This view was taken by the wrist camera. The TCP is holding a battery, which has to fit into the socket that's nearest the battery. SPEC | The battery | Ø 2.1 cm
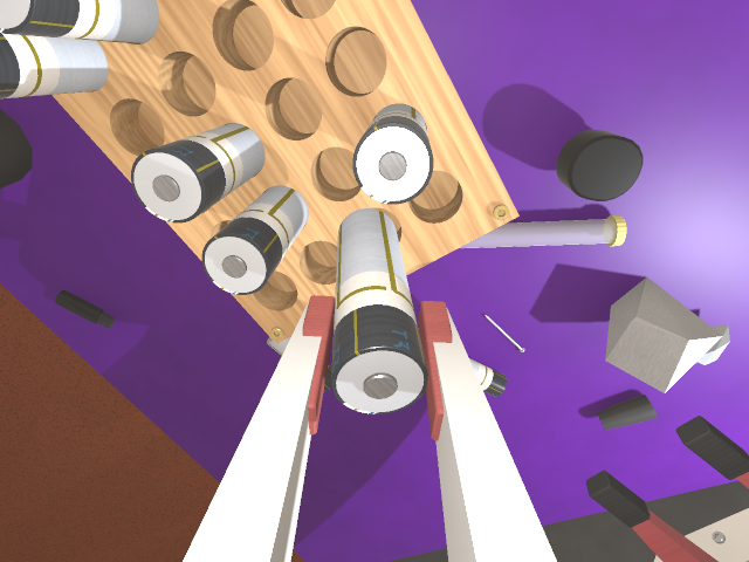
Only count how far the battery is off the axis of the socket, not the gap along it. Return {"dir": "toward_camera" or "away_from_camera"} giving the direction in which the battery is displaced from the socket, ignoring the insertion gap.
{"dir": "toward_camera"}
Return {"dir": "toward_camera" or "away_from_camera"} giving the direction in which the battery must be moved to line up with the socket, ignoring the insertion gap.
{"dir": "away_from_camera"}
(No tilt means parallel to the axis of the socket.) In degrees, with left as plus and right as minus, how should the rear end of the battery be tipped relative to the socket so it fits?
+9°
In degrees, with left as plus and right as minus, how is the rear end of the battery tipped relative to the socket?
-9°
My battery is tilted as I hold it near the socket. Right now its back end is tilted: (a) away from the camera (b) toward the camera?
a
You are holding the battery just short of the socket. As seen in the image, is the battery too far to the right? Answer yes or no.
No
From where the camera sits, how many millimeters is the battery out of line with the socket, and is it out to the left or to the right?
3.1 mm, to the left
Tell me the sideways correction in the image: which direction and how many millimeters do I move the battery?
Right, 3.1 mm
